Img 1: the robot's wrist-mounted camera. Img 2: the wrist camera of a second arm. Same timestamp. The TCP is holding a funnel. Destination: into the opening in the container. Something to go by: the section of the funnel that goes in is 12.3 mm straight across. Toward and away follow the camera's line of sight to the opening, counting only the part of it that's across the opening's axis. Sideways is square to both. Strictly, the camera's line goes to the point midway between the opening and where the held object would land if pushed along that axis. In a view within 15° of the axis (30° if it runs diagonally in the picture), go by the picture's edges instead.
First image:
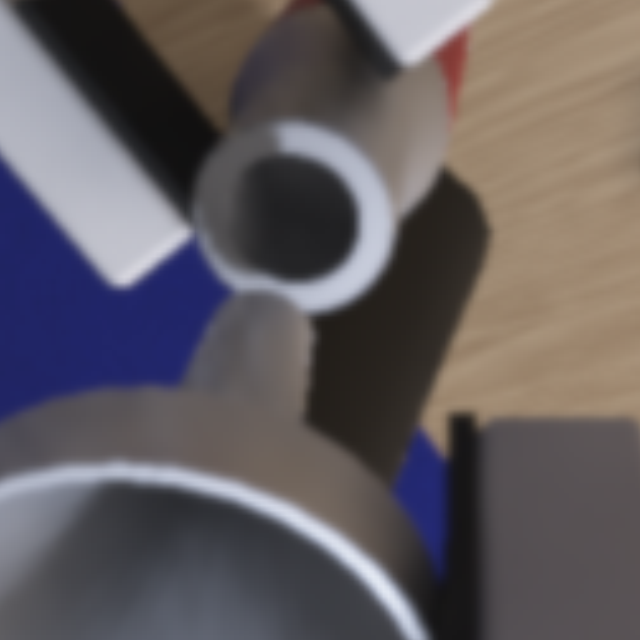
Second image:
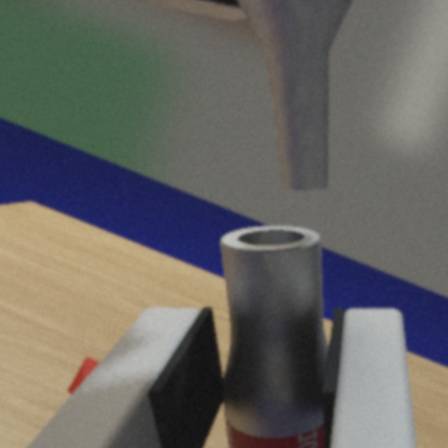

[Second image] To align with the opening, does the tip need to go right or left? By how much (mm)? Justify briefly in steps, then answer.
Tip at x=305, y=187, opening at x=271, y=237
Gap along the axis ≈ 9.5 mm
Pushed straight in, it lands at x=307, y=231
Its miss has a component of 36.3 px right
Scale that way ≈ 4.7 px/mm
Offset = 36.3 / 4.7 = 7.7 mm
Answer: Left, 7.7 mm
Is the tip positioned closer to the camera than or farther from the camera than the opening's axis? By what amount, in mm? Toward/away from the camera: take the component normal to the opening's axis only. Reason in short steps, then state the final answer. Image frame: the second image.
The second image: tip at x=305, y=187, opening at x=271, y=237
The first image: tip at x=261, y=334, opening at x=293, y=220
Let g be the gap along the axis, d the offset away from the second image's camera, and s the offset to the right in the second image
s ≈ 7.7 mm
In the second image it looks 10.1 mm out along the axis: 0.97 g + 0.24 d - 0.01 s = 10.1
In the first image it looks 2.0 mm across the axis (right is positive): 0.96 d - 0.28 s = 2.0
Solving: g = 9.4 mm, d = 4.3 mm
Answer: Farther, 4.3 mm
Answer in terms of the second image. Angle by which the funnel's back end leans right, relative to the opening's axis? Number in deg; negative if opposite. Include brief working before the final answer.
Tip at x=305, y=187
30 mm back along its center line: x=296, y=28
If it were straight, that would be at x=298, y=27
The difference has a component of 1.7 px left
At about 5.27 px/mm, that's 1.7 / 5.27 = 0.3 mm
Its back end leans asin(0.3 / 30) = 1° that way, so its tip points right
Answer: -1
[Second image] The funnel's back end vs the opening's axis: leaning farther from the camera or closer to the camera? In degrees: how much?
Farther, 3°
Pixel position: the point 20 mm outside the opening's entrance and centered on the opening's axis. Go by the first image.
x=258, y=292
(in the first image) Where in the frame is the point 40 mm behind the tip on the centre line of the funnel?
x=196, y=558
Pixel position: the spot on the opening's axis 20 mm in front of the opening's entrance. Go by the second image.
x=264, y=136
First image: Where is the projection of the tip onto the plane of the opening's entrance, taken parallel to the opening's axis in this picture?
x=277, y=298
